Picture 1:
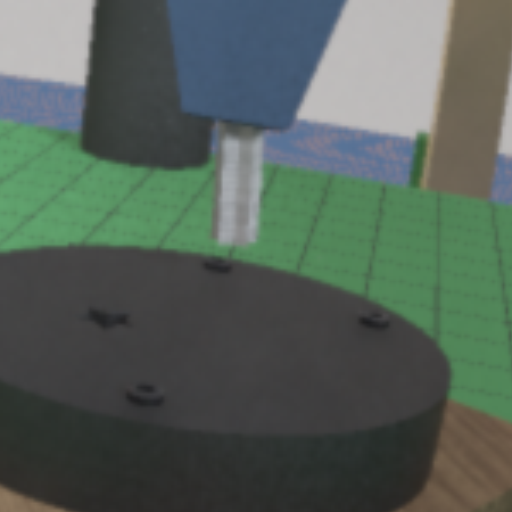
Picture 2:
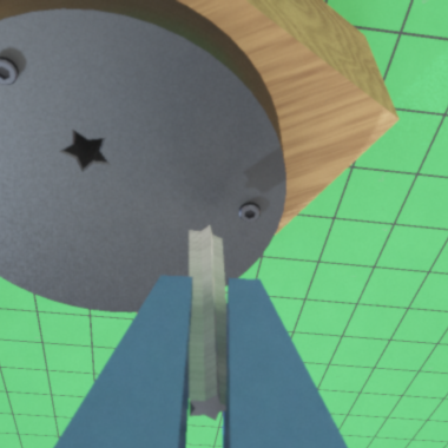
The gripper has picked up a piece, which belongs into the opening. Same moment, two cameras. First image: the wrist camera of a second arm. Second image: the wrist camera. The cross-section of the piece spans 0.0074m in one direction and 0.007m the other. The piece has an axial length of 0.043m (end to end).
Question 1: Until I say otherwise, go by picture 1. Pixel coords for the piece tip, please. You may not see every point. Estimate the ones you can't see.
[233, 241]
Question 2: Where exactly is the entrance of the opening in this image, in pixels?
[107, 317]
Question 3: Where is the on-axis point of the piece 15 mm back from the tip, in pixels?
[239, 147]
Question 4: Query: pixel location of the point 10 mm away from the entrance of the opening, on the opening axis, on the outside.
[115, 251]
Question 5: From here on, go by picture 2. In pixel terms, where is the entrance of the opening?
[86, 151]
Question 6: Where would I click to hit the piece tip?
[204, 238]
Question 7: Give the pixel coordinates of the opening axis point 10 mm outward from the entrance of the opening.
[77, 181]
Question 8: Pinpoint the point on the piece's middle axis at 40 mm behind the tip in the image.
[208, 393]
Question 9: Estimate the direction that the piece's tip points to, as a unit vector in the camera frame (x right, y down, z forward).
[-0.04, -0.67, 0.74]
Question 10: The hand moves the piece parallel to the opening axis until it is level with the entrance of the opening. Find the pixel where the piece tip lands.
[204, 216]
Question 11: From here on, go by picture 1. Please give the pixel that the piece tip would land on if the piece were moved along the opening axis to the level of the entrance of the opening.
[226, 286]
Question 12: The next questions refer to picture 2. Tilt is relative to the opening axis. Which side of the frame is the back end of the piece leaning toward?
Right
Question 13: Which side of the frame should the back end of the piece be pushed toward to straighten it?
Left
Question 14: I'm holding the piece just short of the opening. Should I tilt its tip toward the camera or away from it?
Toward the camera.
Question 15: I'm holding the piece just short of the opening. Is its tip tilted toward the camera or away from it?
Away from the camera.
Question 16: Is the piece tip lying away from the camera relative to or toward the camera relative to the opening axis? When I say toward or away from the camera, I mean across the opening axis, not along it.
Away
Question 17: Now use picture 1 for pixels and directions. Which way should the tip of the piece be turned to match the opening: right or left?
Left
